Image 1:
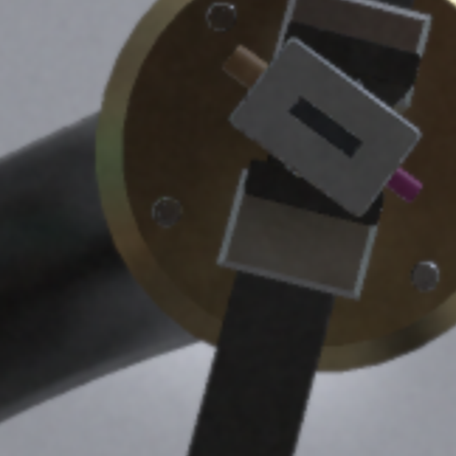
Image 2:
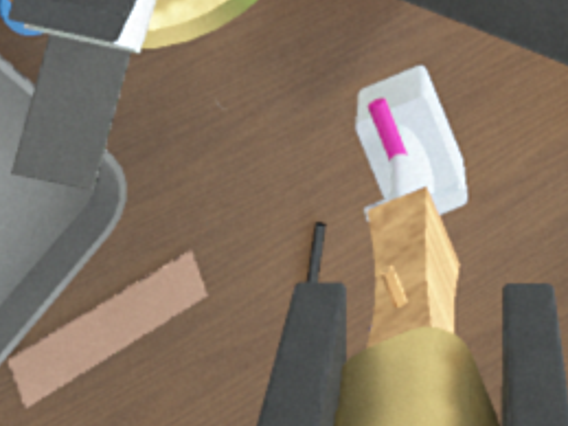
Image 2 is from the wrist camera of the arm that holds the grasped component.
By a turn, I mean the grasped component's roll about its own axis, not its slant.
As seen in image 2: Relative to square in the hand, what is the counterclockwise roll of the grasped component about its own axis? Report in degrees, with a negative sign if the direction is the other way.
22

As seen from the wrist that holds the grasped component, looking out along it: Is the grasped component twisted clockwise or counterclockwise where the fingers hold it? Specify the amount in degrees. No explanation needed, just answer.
counterclockwise, 22°
